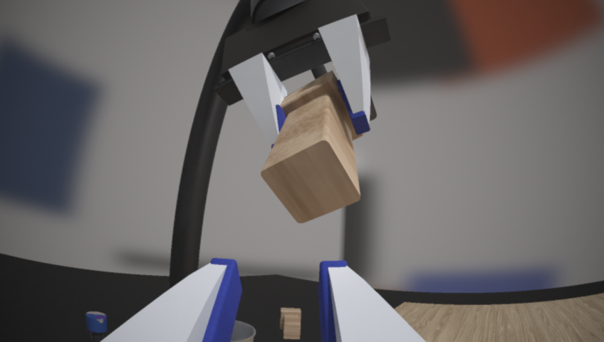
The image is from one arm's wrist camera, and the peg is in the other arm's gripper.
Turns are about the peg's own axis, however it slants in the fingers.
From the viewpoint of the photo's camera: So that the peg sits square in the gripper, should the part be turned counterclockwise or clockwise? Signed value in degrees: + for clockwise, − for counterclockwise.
8
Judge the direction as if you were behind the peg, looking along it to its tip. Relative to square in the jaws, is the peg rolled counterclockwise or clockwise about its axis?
clockwise
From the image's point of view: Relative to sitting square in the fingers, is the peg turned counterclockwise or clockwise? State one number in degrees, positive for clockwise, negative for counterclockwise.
-8
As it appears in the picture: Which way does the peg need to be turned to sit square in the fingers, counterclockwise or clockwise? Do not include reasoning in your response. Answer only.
clockwise
